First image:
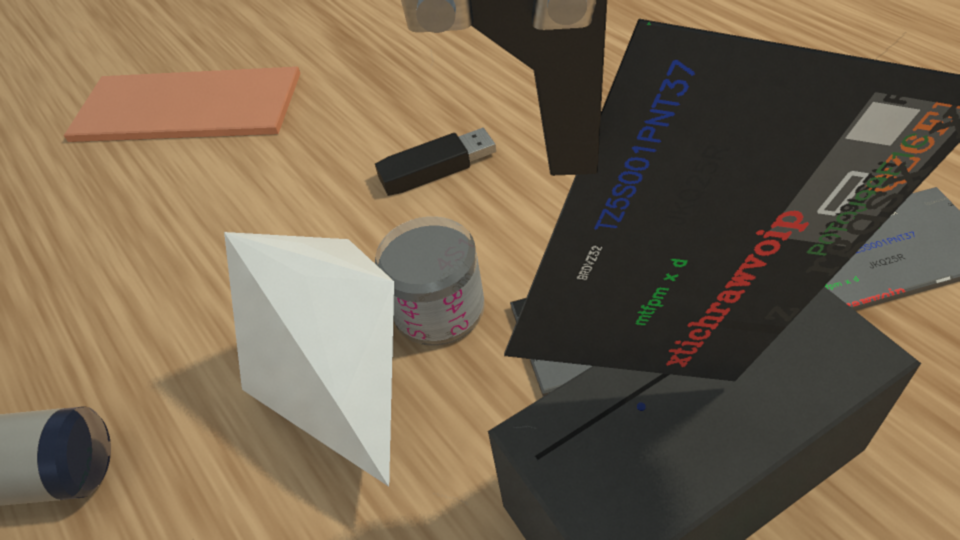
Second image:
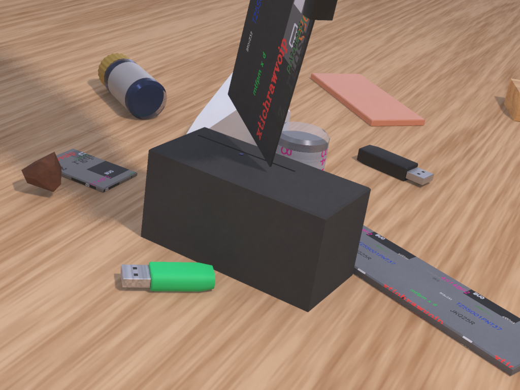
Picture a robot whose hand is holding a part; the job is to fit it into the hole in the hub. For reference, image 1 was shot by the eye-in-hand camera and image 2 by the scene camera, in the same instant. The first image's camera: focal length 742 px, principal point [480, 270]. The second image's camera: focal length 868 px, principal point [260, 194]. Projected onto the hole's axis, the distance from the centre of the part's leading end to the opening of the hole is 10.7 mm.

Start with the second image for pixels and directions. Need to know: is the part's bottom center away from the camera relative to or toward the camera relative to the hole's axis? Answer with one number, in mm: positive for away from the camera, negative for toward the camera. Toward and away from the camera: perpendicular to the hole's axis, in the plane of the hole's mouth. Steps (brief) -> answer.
The second image: bottom at [248, 129], hole at [245, 152]
The first image: bottom at [621, 367], hole at [631, 396]
Let g be the gap along the axis, d the offset away from the second image's camera, and s the offset to the right in the second image
s ≈ 0.0 mm
In the second image it looks 11.0 mm out along the axis: 0.92 g + 0.38 d = 11.0
In the first image it looks -2.8 mm across the axis (right is positive): -0.96 d + 0.27 s = -2.8
Solving: g = 10.8 mm, d = 2.9 mm
Answer: 2.9
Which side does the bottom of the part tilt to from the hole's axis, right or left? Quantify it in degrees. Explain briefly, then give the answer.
Bottom at [248, 129]
50 mm back along its center line: [272, 37]
If it were straight, that would be at [263, 24]
The difference has a component of 10.9 px right
At about 2.3 px/mm, that's 10.9 / 2.3 = 4.7 mm
Its rear end leans asin(4.7 / 50) = 5° that way, so its bottom points left
Answer: 5° left
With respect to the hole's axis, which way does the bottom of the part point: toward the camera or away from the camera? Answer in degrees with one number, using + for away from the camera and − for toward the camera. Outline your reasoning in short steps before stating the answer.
If it were straight, the part would be seen about 69° from end-on
It's seen about 54° from end-on
Its rear end leans 69 - 54 = 15° toward the camera, so its bottom points away from the camera
Answer: 15
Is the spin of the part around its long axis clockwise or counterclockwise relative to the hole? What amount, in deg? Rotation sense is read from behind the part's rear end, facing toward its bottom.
33° clockwise
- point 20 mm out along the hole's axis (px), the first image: [636, 349]
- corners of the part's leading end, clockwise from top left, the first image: [510, 353], [728, 377], [729, 381], [510, 357]
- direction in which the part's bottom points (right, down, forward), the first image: [-0.18, 0.59, 0.78]
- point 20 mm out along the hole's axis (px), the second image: [251, 112]
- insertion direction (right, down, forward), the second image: [-0.14, 0.90, 0.42]
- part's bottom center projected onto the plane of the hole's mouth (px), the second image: [245, 150]
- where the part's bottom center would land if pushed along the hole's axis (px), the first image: [619, 392]
